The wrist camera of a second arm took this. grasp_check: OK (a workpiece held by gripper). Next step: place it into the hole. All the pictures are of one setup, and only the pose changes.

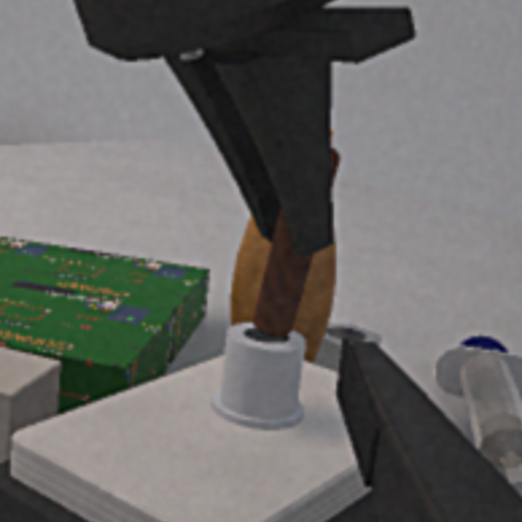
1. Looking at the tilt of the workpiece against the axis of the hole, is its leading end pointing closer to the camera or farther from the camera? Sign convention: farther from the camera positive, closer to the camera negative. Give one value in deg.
11

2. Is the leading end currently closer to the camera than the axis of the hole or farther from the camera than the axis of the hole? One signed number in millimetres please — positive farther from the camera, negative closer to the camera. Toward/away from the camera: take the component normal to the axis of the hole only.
3

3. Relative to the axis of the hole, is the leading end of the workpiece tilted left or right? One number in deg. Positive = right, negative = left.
-7

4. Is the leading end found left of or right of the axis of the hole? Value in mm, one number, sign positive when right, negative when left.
1
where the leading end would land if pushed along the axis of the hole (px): [270, 332]
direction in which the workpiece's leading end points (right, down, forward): [-0.16, 0.88, 0.45]

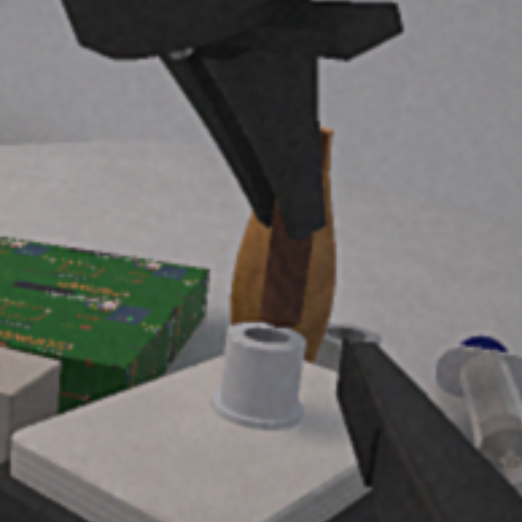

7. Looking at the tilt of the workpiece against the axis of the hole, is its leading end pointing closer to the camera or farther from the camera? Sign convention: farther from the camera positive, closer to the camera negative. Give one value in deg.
1

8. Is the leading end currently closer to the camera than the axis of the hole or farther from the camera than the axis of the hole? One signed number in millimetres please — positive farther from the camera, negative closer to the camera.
2

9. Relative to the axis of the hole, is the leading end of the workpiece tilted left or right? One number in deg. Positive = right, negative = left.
-1

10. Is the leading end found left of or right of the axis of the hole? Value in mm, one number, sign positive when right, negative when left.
3
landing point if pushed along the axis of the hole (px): [277, 335]
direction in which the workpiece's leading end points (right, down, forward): [-0.09, 0.96, 0.27]

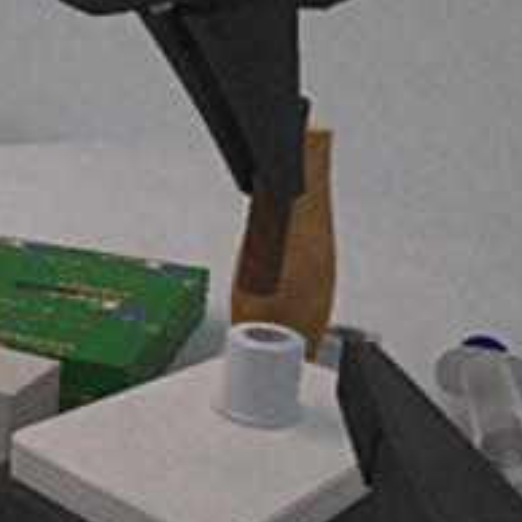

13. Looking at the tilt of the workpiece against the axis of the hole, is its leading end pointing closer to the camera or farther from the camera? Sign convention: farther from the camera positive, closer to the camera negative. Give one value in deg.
0

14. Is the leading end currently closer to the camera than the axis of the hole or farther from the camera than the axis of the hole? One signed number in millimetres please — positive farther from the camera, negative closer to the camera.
1

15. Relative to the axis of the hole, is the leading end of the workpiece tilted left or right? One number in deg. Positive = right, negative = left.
-3

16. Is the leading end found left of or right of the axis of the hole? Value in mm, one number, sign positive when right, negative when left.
-4
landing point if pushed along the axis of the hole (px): [251, 332]
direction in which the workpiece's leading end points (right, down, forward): [-0.12, 0.96, 0.27]

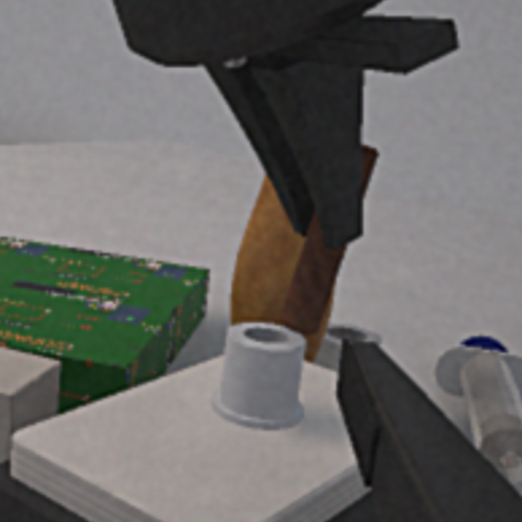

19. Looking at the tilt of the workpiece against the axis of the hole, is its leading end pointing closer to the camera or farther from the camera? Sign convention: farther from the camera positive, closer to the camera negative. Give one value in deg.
-4

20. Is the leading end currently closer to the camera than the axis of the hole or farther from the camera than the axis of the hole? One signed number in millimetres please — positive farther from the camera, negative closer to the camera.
5

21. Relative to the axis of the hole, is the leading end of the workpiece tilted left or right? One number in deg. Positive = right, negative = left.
-10

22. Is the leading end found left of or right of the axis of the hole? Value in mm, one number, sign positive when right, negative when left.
8
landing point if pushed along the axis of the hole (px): [296, 333]
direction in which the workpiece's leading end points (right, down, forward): [-0.27, 0.94, 0.21]

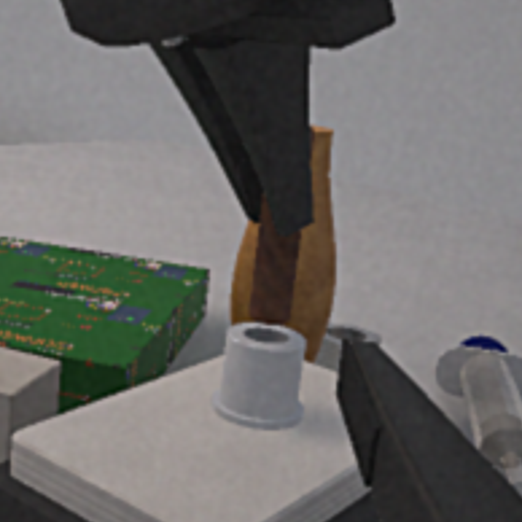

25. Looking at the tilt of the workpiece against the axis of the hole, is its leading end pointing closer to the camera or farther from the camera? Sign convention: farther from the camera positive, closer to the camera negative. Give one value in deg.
0

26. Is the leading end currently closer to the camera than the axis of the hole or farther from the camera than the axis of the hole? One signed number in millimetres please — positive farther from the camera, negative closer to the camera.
0

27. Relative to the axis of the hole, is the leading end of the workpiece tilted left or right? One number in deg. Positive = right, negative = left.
0

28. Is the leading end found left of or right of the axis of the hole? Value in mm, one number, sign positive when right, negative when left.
0
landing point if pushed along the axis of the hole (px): [266, 335]
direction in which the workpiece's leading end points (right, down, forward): [-0.08, 0.96, 0.26]

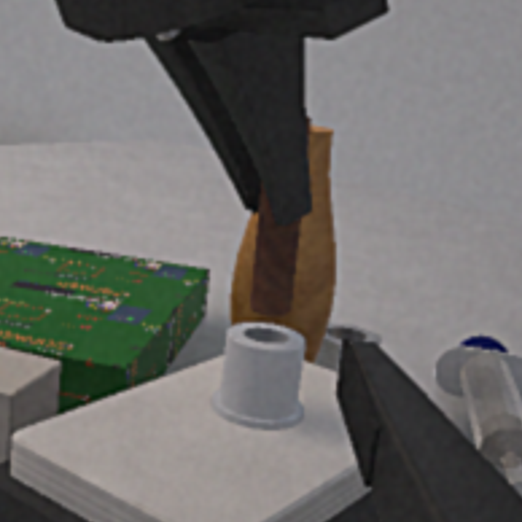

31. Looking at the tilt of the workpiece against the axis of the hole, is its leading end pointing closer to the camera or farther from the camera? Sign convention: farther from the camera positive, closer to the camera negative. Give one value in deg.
-3

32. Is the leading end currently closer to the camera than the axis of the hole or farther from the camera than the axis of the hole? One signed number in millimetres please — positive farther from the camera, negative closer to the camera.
0

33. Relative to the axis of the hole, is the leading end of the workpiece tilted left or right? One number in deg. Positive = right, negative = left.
2

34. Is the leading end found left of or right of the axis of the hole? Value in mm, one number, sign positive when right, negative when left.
0
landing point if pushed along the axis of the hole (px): [267, 335]
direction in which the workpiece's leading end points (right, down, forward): [-0.07, 0.98, 0.20]

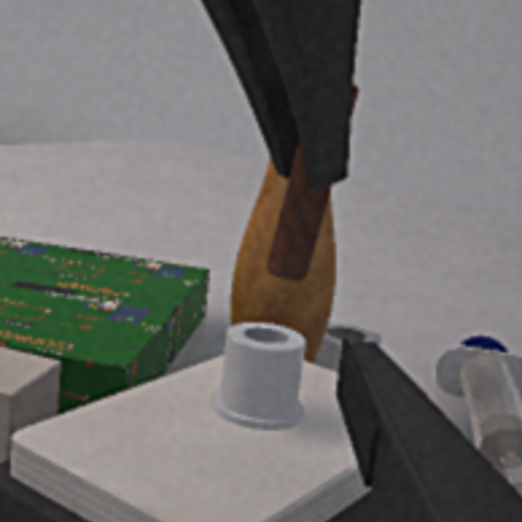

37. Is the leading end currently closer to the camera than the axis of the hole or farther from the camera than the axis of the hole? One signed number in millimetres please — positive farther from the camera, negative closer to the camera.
3

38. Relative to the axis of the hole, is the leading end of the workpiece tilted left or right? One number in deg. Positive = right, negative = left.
-7

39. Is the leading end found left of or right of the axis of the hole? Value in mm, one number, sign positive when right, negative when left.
3
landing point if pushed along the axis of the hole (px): [277, 333]
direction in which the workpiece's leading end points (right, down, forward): [-0.21, 0.94, 0.27]
